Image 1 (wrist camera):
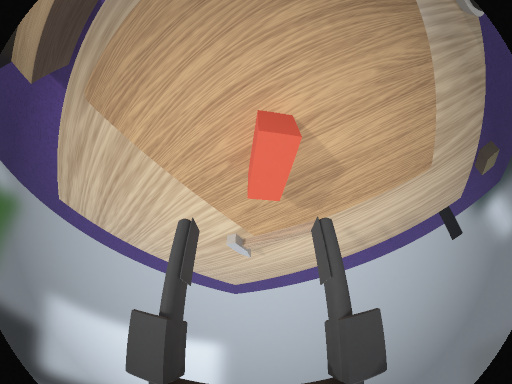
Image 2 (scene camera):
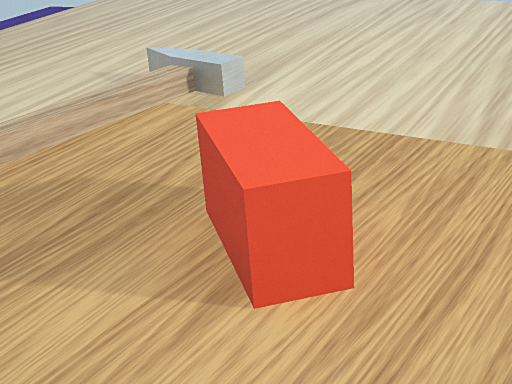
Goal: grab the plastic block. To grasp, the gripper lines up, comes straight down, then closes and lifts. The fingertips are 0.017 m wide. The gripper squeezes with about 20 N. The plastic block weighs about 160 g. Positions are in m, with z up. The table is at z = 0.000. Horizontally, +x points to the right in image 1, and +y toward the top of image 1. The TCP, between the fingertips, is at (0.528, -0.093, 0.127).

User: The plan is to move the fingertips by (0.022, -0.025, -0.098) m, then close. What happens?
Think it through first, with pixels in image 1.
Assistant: Open fingertips: (239, 160) and (307, 160)
Their height above the table: 0.028 m
Way in: clear.
The fingers overlap it by 0.020 m from their tips.
Width at the pads: 0.041 m
Once gripped, the pads press on it about 5° from head-on.
Weight: about 160 g
Center of mass: (269, 157), 0.001 m horizontally from the middle of where it's gripped
The pads can hold that.
Answer: It's held firmly, and lifts cleanly.

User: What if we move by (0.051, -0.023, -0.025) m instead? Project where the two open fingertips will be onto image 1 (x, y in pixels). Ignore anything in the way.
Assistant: (270, 214) and (353, 212)

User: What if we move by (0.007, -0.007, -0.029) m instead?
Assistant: (214, 198) and (312, 197)

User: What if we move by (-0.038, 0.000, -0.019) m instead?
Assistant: (156, 201) and (255, 201)

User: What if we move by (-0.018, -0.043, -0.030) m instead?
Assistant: (195, 221) and (277, 222)

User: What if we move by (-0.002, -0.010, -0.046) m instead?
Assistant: (207, 185) and (297, 184)

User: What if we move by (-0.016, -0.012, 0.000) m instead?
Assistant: (180, 232) and (287, 233)

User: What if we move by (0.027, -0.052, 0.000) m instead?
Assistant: (242, 256) and (326, 252)

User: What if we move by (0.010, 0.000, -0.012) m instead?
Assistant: (213, 209) and (323, 208)
